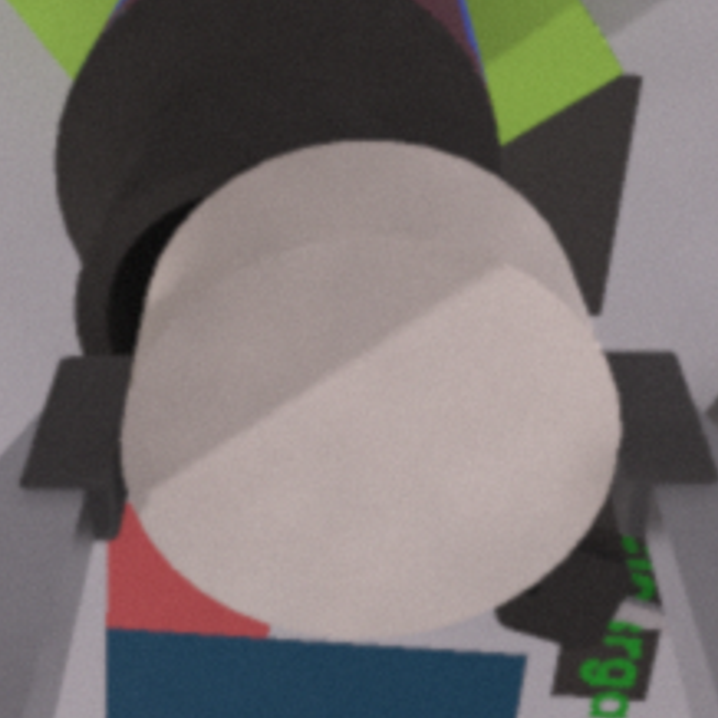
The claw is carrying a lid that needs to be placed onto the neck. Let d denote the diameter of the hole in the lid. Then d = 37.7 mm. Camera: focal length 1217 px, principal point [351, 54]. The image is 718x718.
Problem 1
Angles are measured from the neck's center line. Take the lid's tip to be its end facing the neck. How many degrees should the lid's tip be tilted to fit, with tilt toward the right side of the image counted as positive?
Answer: 3°

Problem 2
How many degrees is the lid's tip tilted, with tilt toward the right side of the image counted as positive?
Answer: -3°

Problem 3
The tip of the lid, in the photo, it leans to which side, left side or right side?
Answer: left

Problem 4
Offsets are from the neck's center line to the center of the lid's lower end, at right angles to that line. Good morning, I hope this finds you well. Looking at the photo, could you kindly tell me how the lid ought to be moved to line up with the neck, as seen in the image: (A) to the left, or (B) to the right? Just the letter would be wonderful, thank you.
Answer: A

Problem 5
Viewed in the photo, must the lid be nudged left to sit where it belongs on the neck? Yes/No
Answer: Yes

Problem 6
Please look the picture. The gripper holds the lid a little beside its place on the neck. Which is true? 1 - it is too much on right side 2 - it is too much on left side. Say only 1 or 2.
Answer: 1
